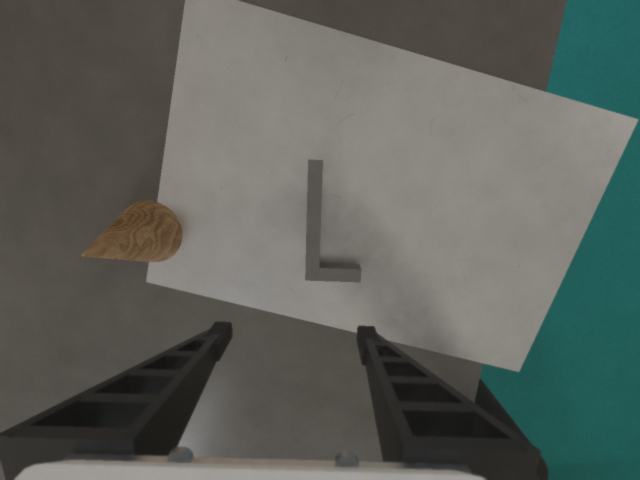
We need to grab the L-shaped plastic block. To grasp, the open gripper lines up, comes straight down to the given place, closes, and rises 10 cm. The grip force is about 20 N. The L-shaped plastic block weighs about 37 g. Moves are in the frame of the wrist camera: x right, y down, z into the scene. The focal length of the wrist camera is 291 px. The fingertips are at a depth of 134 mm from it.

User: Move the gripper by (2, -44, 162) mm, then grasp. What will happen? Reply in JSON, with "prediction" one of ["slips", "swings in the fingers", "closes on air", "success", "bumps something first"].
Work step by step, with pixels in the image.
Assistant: Open fingertips: (282, 236) and (338, 238)
Their height above the table: 11 mm
Way in: clear.
The fingers overlap it by 7 mm from their tips.
Width at the pads: 13 mm
Once gripped, the pads press on it head-on.
Weight: about 37 g
Center of mass: (320, 235), 8 mm horizontally from the middle of where it's gripped
The pads can hold that.
Answer: {"prediction": "success"}

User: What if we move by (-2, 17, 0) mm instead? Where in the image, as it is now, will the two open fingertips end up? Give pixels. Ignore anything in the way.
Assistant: (228, 367) and (352, 370)

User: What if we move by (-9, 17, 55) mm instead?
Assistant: (244, 329) and (332, 331)

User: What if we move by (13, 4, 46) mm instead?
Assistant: (275, 312) and (367, 315)

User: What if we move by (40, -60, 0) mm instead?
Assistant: (319, 199) and (443, 203)

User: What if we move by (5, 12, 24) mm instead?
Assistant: (255, 338) and (360, 341)

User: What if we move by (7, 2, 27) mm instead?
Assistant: (259, 318) and (362, 321)

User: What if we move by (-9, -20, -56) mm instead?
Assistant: (135, 317) and (347, 323)
